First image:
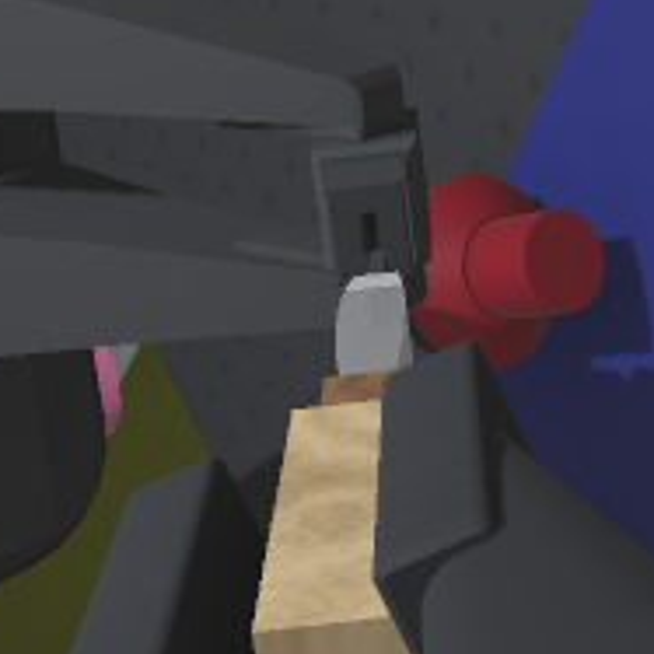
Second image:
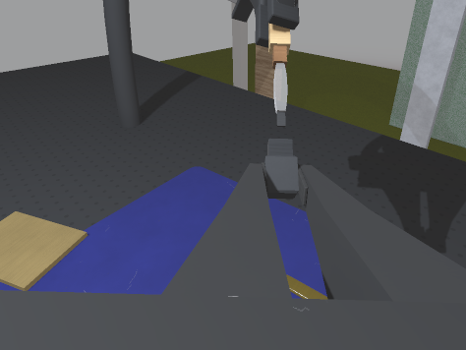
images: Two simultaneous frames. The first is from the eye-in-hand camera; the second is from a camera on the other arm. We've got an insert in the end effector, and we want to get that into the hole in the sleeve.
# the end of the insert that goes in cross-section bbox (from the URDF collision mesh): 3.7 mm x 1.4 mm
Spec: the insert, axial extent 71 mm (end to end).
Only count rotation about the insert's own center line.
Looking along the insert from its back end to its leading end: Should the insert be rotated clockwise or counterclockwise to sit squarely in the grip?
counterclockwise
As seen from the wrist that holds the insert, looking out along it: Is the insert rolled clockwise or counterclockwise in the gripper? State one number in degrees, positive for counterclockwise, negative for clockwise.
-19
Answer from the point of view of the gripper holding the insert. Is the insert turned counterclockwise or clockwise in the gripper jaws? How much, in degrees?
19 deg clockwise
